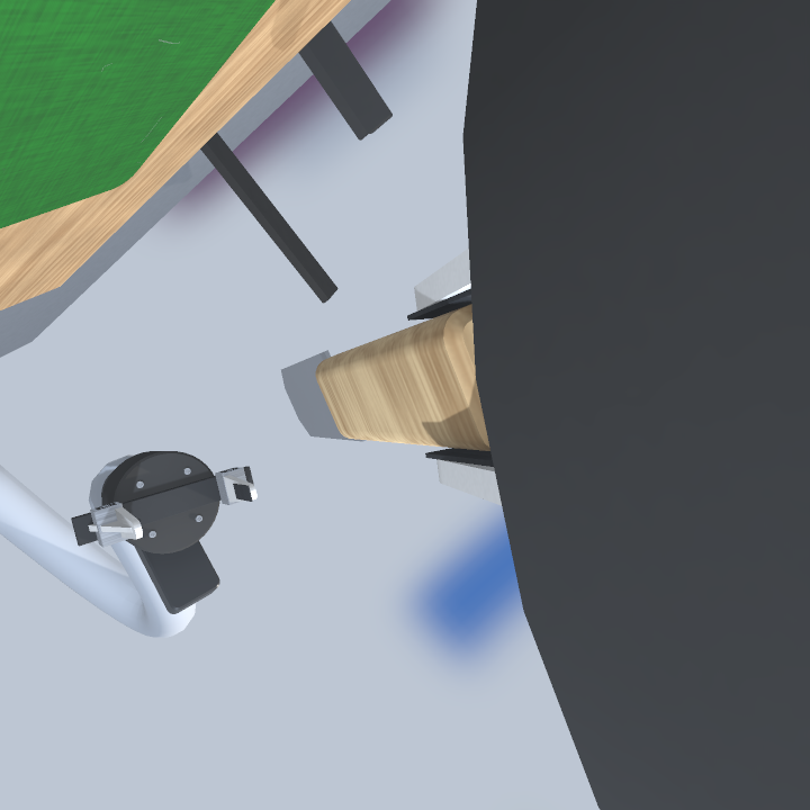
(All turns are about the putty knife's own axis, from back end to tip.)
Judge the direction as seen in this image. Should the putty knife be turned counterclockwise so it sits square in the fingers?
No

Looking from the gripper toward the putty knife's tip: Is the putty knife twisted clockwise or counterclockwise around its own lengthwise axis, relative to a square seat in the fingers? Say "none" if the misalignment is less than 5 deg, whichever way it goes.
Counterclockwise

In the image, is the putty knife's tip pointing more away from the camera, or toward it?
Away
